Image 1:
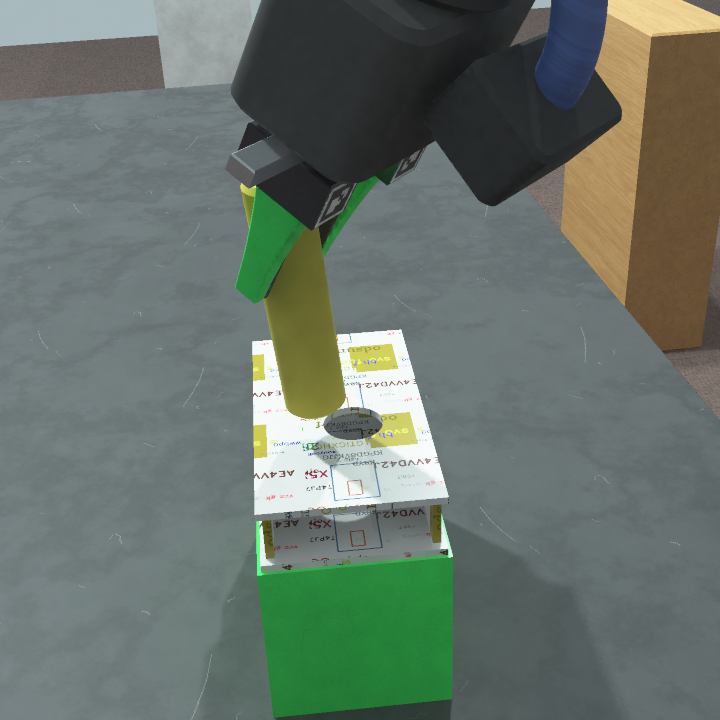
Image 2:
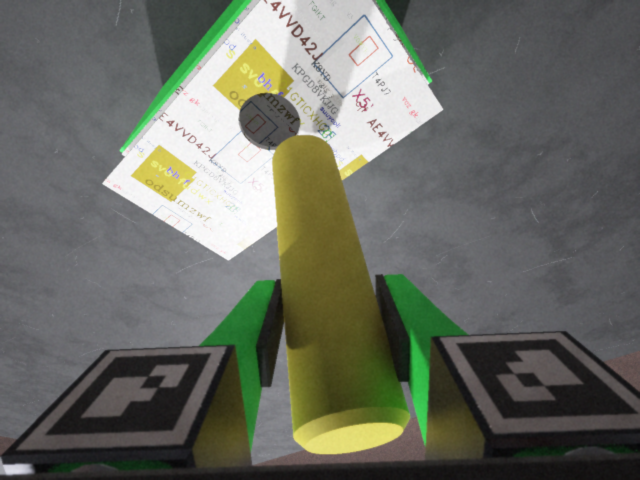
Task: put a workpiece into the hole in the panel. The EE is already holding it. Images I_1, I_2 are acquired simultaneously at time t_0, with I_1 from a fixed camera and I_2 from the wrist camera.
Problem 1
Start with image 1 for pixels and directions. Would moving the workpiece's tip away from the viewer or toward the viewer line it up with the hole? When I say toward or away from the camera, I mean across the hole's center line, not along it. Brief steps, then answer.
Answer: Image 1: tip at (316, 403), hole at (353, 423)
Image 2: tip at (303, 159), hole at (269, 123)
Let g be the gap along the axis, d the offset away from image 1's camera, and s the offset to the right in image 1
s ≈ -13.5 mm
In image 1 it looks 8.0 mm out along the axis: 0.84 g + 0.55 d + 0.01 s = 8.0
In image 2 it looks 13.8 mm across the axis (right is positive): -0.61 d - 0.8 s = 13.8
Solving: g = 12.9 mm, d = -4.9 mm
Final answer: away
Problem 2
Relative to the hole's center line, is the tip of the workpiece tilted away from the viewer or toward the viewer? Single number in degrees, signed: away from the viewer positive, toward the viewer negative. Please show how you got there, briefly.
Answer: Tip at (316, 403)
50 mm back along its center line: (295, 288)
If it were straight, that would be at (307, 282)
The difference has a component of 4.9 px toward the viewer
At about 1.24 px/mm, that's 4.9 / 1.24 = 4.0 mm
Its back end leans asin(4.0 / 50) = 5° that way, so its tip points away from the viewer
Final answer: 5
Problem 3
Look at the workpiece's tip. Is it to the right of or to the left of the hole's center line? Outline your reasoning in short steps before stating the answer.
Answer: Tip at (316, 403), hole at (353, 423)
Gap along the axis ≈ 13.0 mm
Pushed straight in, it lands at (318, 432)
Its miss has a component of 35.4 px to the left
Scale that way ≈ 2.63 px/mm
Offset = 35.4 / 2.63 = 13.5 mm
Final answer: left
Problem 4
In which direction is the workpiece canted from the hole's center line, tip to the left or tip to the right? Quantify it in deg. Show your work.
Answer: Tip at (316, 403)
50 mm back along its center line: (295, 288)
If it were straight, that would be at (307, 282)
The difference has a component of 12.8 px to the left
At about 2.89 px/mm, that's 12.8 / 2.89 = 4.4 mm
Its back end leans asin(4.4 / 50) = 5° that way, so its tip points to the right
Final answer: right, 5°
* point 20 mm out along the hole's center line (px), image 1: (351, 378)
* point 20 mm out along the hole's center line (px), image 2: (264, 153)
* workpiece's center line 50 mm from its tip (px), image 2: (322, 266)
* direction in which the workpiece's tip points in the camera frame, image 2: [-0.14, -0.73, 0.67]
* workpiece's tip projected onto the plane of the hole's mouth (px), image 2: (303, 141)
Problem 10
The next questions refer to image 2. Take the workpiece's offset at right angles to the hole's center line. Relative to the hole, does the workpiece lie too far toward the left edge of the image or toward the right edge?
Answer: It lies too far toward the right edge.
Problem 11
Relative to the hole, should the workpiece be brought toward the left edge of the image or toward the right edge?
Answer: It should be brought toward the left edge.
